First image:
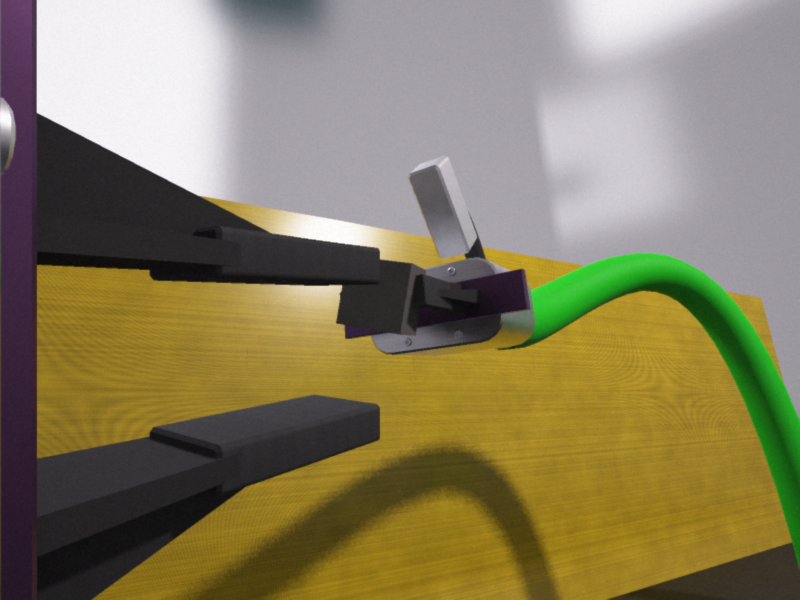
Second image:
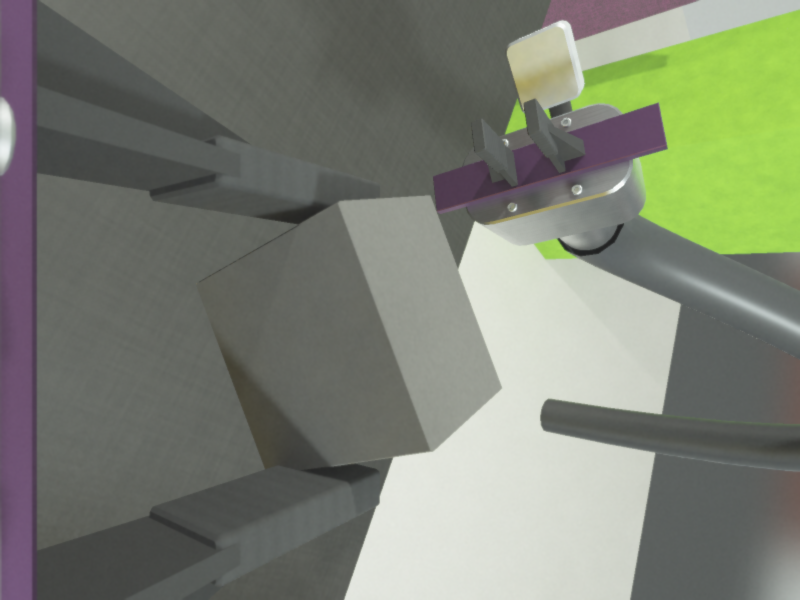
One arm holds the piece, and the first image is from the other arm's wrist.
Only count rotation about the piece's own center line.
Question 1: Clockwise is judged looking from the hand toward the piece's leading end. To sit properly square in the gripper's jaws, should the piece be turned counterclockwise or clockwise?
Clockwise
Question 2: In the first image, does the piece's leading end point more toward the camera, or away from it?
Toward
